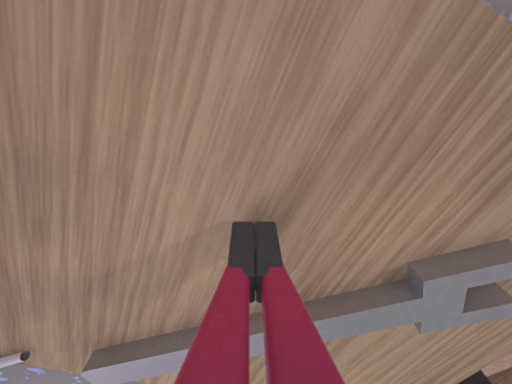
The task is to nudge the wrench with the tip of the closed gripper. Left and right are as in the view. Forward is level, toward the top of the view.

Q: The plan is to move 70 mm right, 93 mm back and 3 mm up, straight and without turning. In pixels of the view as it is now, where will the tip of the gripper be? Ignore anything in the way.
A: (362, 349)

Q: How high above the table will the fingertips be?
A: 9 mm

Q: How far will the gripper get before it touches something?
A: About 57 mm
